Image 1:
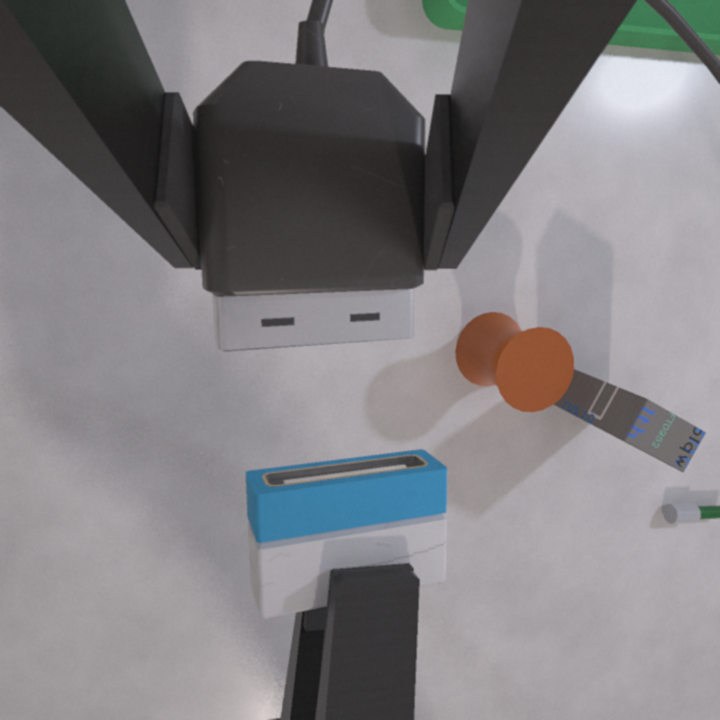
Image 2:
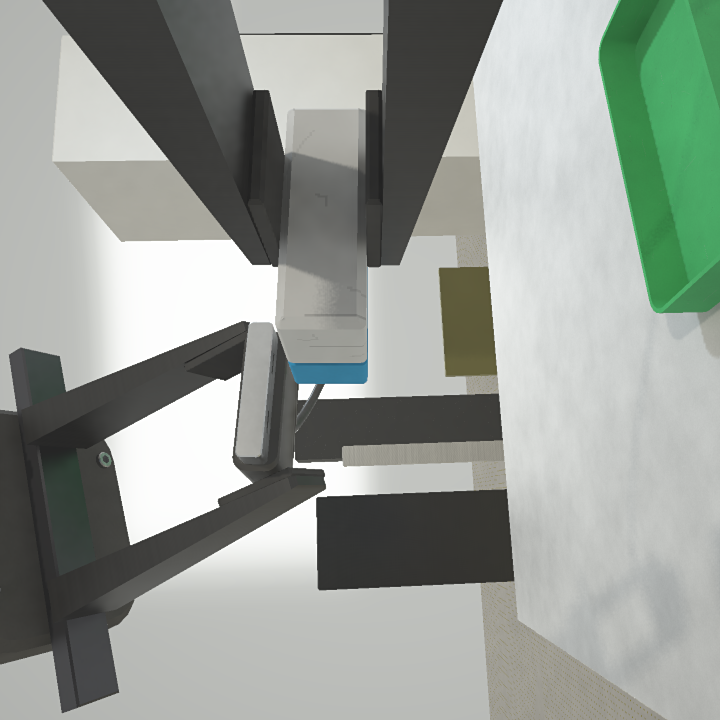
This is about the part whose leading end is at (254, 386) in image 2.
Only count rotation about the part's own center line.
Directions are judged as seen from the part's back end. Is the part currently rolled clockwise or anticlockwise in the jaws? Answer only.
anticlockwise
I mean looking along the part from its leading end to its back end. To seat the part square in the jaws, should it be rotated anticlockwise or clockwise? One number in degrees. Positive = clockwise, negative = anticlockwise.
-20
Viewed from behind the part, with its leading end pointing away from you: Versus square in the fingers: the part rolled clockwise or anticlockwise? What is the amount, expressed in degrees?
20 deg anticlockwise
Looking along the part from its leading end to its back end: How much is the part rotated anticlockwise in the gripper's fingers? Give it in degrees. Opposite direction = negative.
-20
